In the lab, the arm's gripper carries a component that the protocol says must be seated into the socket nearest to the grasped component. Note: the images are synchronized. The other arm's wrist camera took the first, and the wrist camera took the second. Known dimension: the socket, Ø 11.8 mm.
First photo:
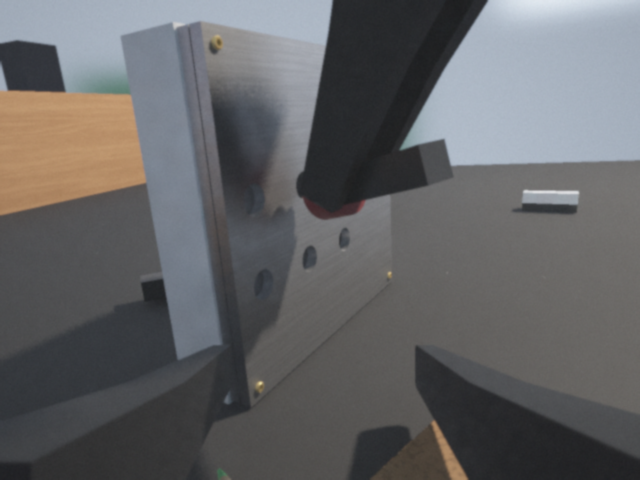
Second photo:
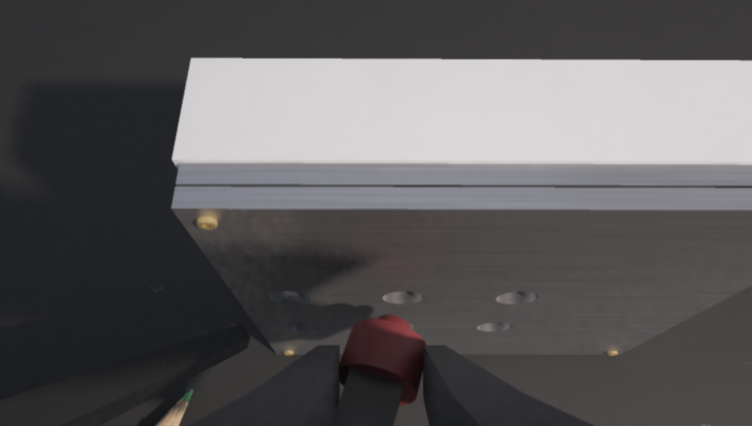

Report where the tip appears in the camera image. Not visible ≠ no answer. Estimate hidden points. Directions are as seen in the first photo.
(314, 195)
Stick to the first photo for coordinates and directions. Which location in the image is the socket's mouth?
(304, 185)
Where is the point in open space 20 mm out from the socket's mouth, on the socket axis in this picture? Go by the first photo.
(346, 186)
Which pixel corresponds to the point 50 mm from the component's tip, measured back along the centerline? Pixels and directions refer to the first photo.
(412, 168)
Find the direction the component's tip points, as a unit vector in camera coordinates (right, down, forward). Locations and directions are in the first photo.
[-0.64, 0.09, 0.77]
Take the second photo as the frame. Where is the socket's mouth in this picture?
(403, 297)
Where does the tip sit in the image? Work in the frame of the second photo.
(393, 324)
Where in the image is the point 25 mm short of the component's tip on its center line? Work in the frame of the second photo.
(369, 407)
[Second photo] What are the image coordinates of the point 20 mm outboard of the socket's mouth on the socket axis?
(405, 369)
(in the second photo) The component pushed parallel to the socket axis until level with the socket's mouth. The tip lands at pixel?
(393, 301)
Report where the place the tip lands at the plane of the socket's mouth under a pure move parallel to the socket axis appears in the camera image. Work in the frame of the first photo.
(301, 194)
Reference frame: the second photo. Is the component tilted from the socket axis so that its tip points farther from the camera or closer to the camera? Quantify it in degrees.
Farther, 16 degrees
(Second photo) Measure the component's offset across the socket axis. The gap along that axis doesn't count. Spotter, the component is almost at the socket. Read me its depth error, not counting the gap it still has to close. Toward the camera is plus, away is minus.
-3.3 mm
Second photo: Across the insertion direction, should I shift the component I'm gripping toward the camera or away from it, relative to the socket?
I should shift it toward the camera.
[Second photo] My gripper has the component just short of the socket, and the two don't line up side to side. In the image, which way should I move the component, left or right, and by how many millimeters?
Right, 2.9 mm
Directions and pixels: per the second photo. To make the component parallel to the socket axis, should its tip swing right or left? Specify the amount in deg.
Left, 15 degrees
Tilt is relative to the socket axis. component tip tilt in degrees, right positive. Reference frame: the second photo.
15
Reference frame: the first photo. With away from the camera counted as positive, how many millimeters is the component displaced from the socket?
-2.0 mm
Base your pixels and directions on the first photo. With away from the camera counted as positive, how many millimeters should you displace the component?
2.0 mm
